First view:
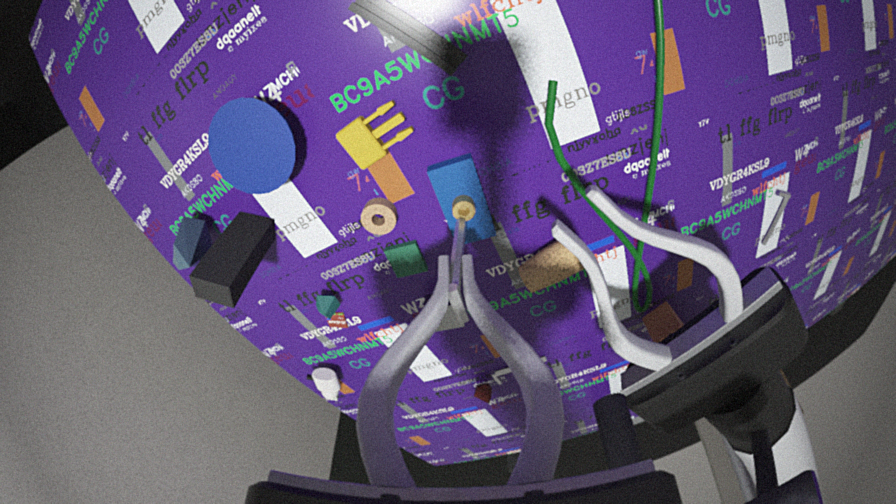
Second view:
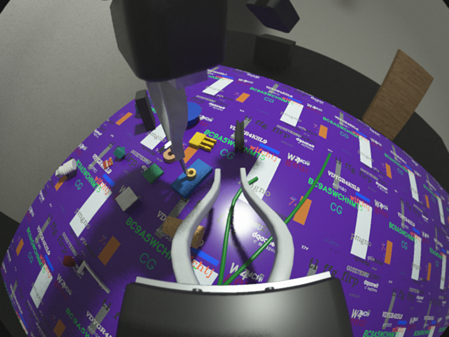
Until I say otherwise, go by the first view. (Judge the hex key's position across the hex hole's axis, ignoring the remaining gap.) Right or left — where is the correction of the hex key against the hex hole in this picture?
Right
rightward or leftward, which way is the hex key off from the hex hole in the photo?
leftward
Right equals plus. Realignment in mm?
2 mm
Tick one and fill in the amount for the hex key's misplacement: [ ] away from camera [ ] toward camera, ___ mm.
Away from camera, 5 mm
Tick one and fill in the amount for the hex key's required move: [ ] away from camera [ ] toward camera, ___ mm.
Toward camera, 5 mm
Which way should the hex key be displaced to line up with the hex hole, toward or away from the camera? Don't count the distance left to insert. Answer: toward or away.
toward
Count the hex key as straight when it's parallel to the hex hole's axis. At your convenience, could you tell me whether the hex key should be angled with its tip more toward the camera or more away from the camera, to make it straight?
Away
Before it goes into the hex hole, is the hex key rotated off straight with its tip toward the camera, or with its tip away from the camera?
It's rotated with its tip toward the camera.
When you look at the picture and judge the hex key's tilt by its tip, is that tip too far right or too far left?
The tip is too far right.
